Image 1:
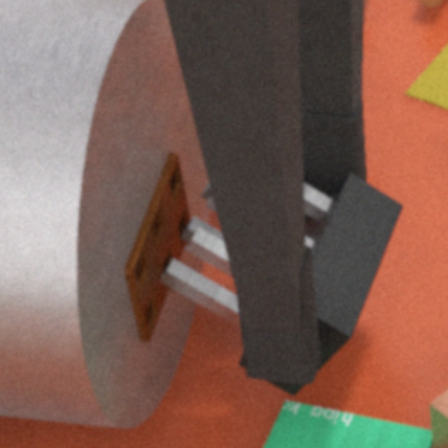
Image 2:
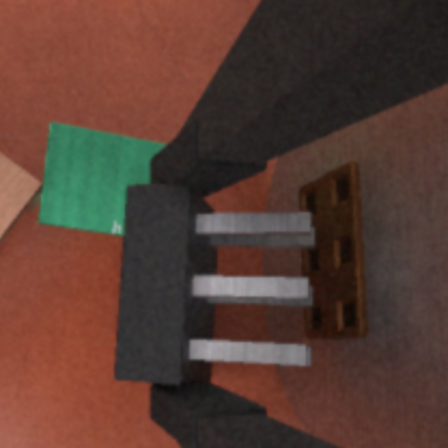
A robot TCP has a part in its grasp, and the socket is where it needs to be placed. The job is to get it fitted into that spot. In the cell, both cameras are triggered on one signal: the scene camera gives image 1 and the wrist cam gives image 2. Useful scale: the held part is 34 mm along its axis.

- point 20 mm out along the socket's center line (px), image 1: [264, 257]
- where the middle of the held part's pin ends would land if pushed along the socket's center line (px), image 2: [336, 293]
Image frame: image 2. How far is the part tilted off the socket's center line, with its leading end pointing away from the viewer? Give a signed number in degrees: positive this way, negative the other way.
-33
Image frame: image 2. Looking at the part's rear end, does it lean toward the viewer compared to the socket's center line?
no
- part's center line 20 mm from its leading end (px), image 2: [209, 290]
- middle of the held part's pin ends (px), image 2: [310, 293]
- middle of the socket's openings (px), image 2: [326, 255]
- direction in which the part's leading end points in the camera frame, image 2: [0.96, 0.02, -0.29]
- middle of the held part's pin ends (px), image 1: [199, 211]
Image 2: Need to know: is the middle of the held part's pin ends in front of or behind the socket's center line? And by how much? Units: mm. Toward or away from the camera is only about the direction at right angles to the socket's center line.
4.0 mm in front
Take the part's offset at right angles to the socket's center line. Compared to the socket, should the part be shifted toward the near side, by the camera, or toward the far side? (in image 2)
Toward the far side, 4.0 mm.
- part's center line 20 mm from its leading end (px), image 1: [287, 263]
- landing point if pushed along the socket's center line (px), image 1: [171, 208]
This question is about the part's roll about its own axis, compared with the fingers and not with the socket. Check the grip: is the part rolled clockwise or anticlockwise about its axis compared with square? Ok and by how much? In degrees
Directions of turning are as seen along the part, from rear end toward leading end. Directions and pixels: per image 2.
7° anticlockwise
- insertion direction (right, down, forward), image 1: [-0.99, -0.10, 0.06]
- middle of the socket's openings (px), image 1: [163, 247]
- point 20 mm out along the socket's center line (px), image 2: [233, 254]
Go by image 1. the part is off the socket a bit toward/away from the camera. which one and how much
away, 3.1 mm
